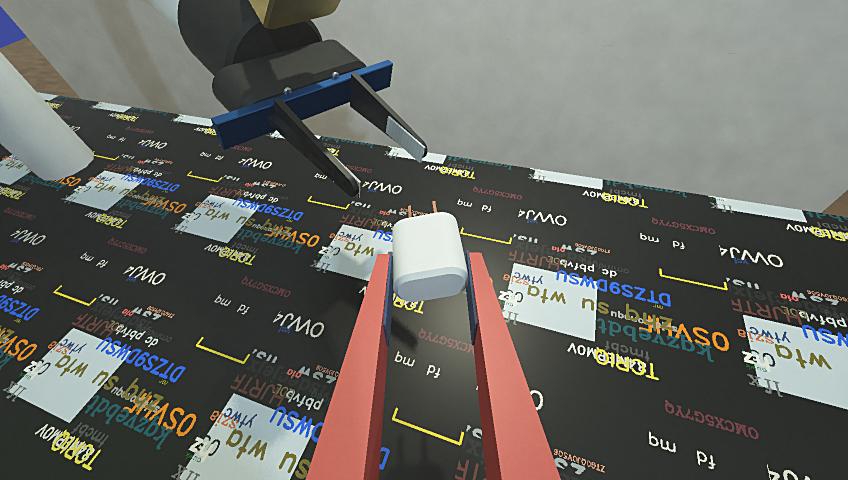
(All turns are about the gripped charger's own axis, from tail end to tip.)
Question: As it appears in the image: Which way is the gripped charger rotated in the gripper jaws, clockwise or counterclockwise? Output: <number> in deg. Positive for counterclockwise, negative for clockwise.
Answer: 9
